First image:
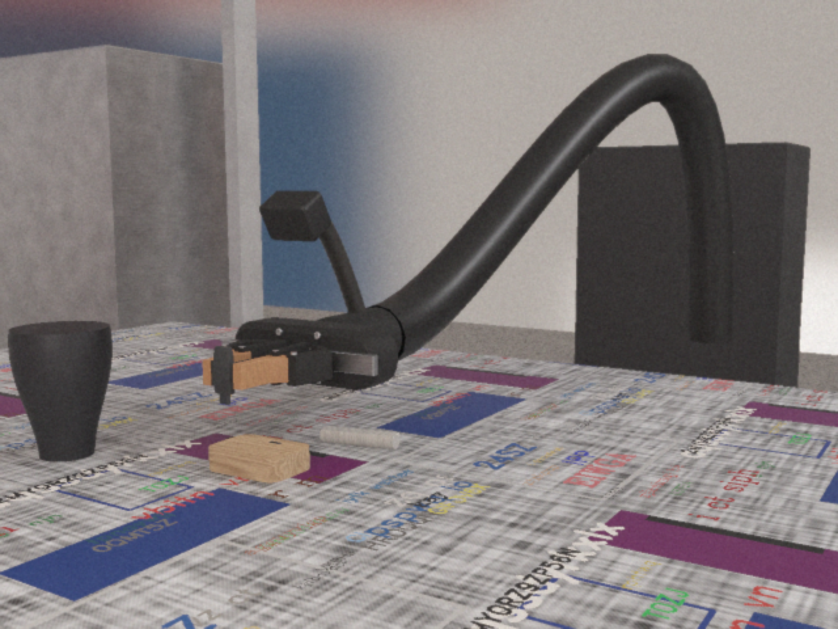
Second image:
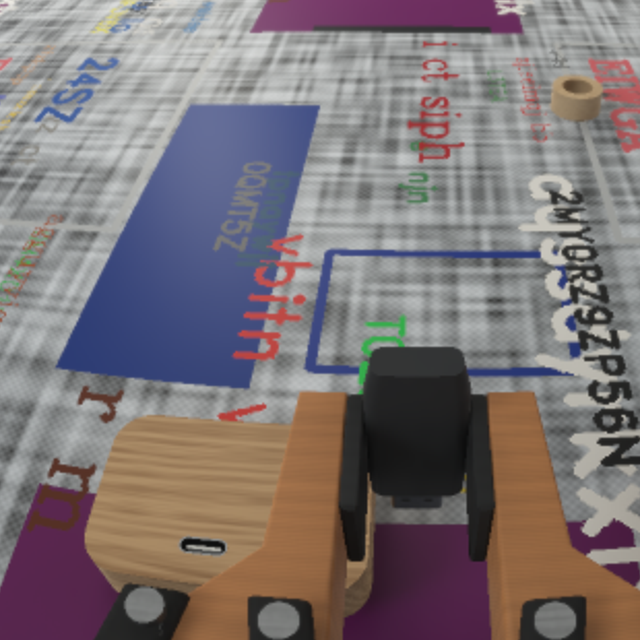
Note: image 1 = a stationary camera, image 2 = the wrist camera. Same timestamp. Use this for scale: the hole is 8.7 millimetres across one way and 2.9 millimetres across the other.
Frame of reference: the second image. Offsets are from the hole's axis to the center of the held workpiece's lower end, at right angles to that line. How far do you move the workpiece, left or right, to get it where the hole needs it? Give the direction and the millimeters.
38.1 mm left
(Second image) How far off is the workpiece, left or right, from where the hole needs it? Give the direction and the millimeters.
38.1 mm right
